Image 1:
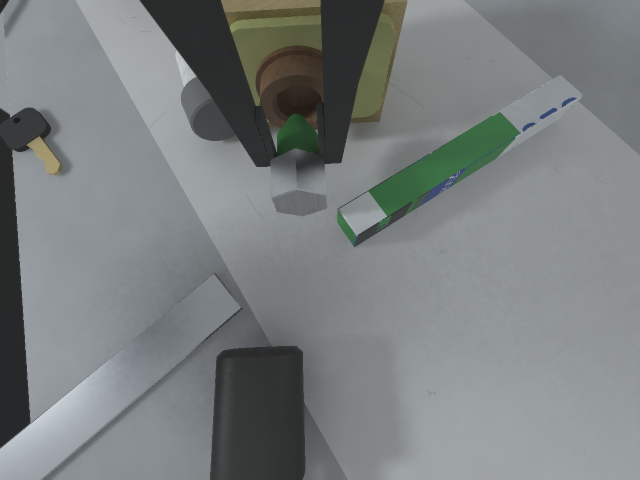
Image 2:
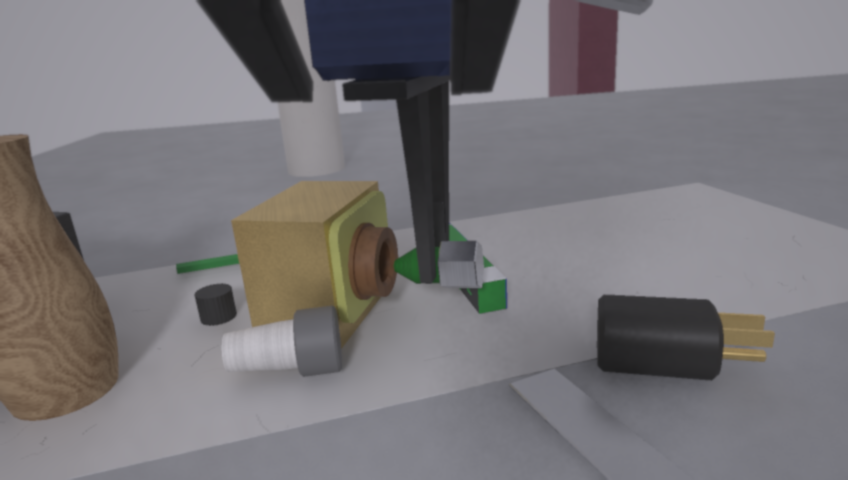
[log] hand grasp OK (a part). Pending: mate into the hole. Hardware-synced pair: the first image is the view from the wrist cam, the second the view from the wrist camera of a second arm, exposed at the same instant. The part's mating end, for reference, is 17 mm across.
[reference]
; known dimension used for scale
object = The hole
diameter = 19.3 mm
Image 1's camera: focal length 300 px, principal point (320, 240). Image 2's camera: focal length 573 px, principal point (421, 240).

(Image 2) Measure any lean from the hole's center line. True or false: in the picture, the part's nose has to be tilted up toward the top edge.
True

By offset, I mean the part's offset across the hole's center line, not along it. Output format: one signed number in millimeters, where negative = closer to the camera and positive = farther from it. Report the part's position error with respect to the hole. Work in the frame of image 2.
-1

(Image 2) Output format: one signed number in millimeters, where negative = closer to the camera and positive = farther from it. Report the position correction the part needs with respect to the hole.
1

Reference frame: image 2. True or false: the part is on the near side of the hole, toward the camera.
True

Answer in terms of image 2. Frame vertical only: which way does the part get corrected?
Toward the top

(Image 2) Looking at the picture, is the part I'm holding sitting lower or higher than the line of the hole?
lower
